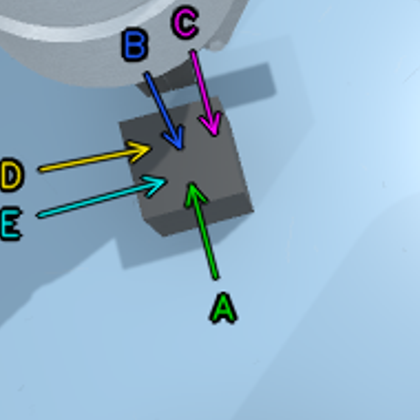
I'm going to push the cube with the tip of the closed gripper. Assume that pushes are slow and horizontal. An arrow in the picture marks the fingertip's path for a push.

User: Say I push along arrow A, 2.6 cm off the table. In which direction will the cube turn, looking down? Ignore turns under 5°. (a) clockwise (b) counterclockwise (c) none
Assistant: c
